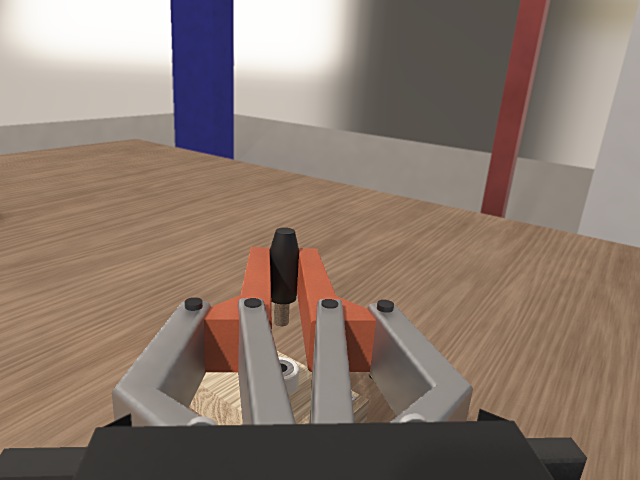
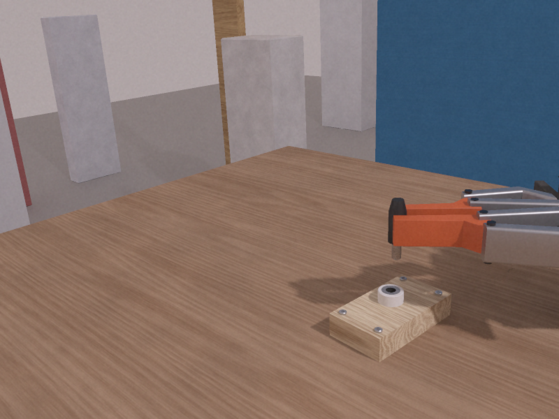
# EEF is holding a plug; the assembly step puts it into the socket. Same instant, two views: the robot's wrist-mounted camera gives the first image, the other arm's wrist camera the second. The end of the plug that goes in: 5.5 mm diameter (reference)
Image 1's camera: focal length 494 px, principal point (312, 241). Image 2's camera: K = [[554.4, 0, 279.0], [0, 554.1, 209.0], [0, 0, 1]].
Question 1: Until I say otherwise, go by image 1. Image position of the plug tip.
(281, 324)

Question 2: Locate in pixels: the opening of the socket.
(279, 367)

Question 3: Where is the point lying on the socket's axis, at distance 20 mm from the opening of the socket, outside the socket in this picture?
(281, 322)

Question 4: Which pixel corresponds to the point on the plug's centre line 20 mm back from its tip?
(283, 274)

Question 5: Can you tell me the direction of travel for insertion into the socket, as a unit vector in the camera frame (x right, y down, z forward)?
[-0.06, 0.93, 0.35]

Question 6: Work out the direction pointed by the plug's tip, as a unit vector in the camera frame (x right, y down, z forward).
[-0.06, 0.93, 0.35]

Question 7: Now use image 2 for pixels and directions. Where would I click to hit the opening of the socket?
(390, 290)

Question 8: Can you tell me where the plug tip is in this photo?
(396, 258)

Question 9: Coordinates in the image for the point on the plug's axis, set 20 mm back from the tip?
(397, 226)

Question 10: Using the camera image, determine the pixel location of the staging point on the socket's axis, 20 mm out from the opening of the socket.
(391, 259)

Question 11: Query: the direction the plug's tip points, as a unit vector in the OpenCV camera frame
[0.05, 0.94, 0.35]

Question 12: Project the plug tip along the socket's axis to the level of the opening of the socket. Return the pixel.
(395, 290)

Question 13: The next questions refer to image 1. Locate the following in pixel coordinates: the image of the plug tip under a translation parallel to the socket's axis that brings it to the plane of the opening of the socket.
(279, 372)

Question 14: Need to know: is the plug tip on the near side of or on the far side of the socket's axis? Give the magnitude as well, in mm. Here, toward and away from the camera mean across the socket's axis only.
2.6 mm to the near side

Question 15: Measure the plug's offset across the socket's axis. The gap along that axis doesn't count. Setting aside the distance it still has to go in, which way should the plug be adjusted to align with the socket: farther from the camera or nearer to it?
Farther
